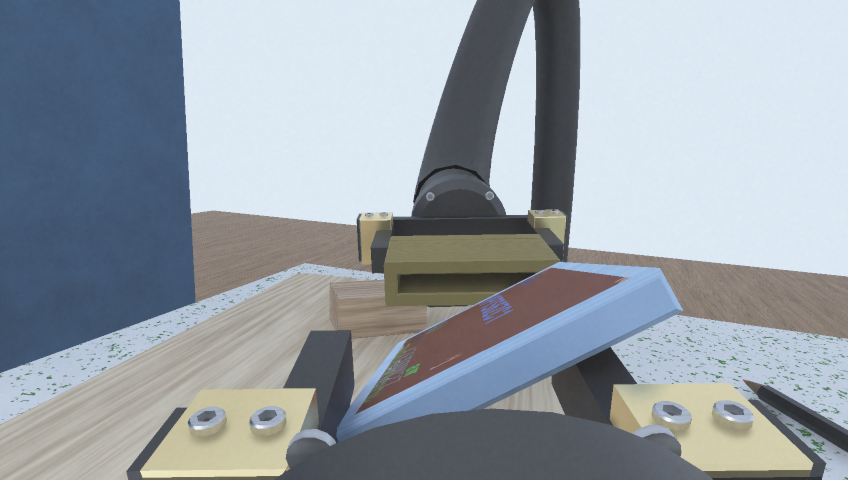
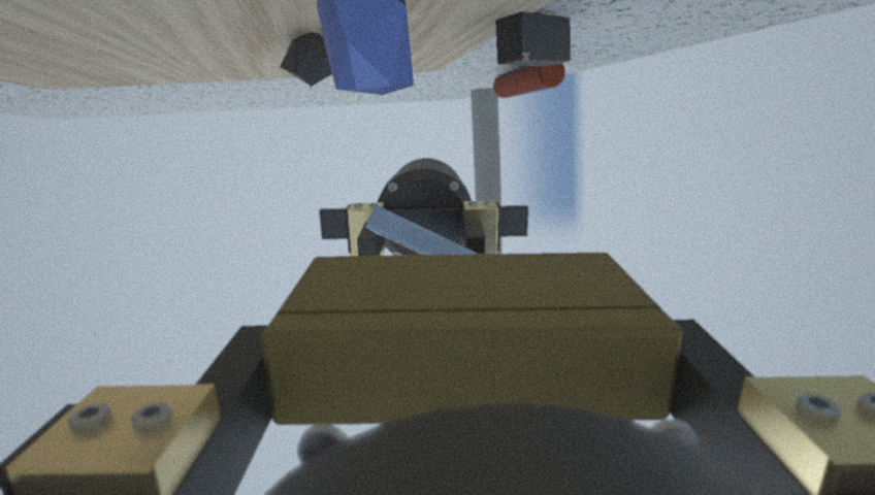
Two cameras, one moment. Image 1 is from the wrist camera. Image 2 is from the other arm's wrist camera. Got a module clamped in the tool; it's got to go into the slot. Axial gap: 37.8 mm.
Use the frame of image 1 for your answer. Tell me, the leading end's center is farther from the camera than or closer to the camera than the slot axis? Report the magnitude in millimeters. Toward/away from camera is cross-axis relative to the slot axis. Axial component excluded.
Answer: 4.0 mm closer
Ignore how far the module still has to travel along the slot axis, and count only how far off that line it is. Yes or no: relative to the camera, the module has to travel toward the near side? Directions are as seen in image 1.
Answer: No
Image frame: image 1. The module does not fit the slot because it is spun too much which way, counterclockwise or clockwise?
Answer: counterclockwise
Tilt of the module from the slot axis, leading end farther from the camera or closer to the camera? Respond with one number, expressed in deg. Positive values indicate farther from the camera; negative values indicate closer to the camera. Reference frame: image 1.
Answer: 19
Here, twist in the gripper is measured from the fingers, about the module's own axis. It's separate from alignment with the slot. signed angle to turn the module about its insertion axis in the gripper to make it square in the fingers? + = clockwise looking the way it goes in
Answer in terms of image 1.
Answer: +26°
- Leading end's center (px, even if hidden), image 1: (482, 313)
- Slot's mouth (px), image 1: (472, 283)
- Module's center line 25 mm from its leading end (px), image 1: (485, 322)
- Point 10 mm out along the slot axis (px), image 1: (474, 292)
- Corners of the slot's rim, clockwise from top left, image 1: (397, 274), (547, 272), (546, 291), (398, 293)
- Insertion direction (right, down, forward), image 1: [0.00, -0.29, 0.96]
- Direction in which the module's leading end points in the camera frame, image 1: [0.08, 0.03, 1.00]
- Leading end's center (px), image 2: (456, 256)
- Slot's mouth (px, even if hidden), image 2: (461, 290)
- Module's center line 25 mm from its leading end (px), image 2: (449, 255)
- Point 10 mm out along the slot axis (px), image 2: (459, 276)
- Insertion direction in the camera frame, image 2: [0.00, 0.32, -0.95]
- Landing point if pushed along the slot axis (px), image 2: (461, 305)
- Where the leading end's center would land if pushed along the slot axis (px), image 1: (472, 274)
